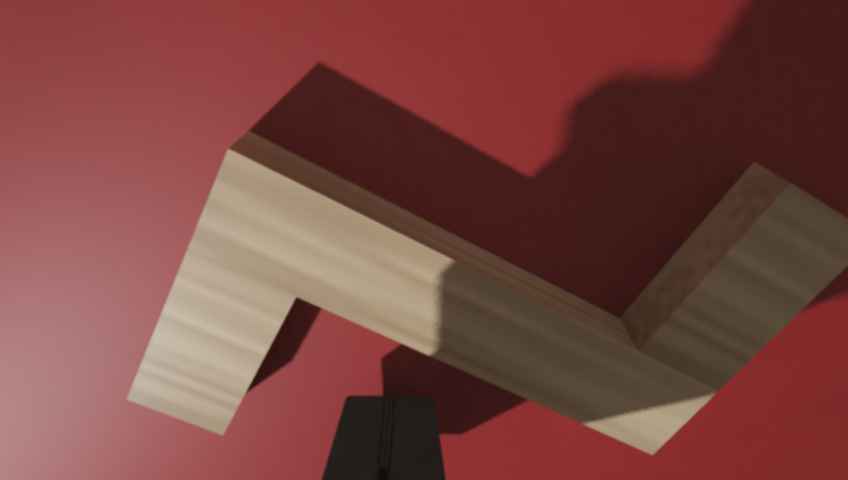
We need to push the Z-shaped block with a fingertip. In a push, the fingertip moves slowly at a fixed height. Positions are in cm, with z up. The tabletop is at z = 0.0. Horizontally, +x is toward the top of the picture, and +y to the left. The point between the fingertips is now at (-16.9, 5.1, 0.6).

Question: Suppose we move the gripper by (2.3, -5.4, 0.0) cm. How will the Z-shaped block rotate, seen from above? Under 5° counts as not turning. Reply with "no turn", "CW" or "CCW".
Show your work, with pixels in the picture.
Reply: The push goes from (391, 435) to (649, 354).
In the picture, it goes mostly right.
The center of mass is at (469, 308).
The push's line passes below the center of mass.
Pushing right, below the center of mass, turns it counterclockwise.
Answer: CCW
